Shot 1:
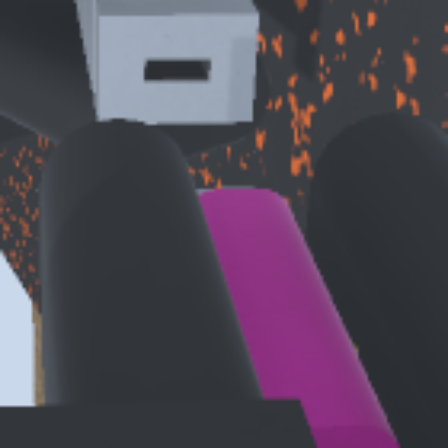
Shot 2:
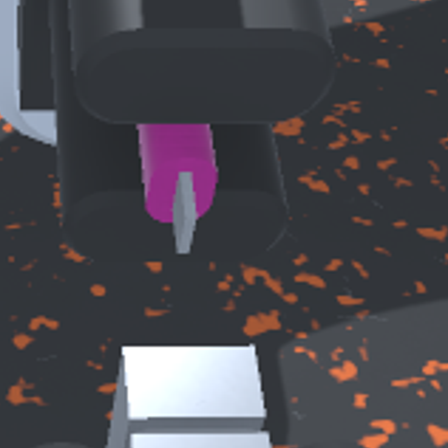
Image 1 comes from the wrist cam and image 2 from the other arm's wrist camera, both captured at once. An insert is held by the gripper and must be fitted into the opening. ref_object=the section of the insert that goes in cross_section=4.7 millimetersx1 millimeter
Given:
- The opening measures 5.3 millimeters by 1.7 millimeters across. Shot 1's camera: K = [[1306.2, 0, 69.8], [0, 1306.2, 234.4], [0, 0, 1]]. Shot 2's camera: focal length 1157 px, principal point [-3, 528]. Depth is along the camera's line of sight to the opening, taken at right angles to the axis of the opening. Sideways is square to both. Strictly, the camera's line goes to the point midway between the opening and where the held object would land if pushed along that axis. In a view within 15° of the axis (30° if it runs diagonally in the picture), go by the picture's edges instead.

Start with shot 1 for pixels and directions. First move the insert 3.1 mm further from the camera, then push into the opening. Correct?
No. That move goes the wrong way. Move the insert 3.1 mm nearer to the camera. Then slide it straight in.
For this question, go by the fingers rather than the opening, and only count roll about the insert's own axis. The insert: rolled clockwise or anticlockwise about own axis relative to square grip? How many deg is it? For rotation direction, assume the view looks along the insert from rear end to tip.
0.0°
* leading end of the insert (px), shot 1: [223, 193]
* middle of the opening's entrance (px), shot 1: [177, 70]
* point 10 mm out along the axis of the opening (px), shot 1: [193, 114]
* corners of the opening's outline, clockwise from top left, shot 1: [146, 61], [208, 60], [208, 79], [146, 80]
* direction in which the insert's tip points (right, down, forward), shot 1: [-0.05, -0.46, 0.89]
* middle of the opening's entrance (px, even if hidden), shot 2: [175, 399]
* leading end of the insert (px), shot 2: [187, 236]
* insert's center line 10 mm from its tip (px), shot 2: [176, 156]
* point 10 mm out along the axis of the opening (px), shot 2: [164, 302]
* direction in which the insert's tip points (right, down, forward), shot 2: [0.01, 0.87, -0.50]
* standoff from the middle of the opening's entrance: 18.6 mm
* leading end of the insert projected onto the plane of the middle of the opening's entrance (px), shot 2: [209, 407]
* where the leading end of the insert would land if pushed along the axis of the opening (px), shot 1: [189, 101]
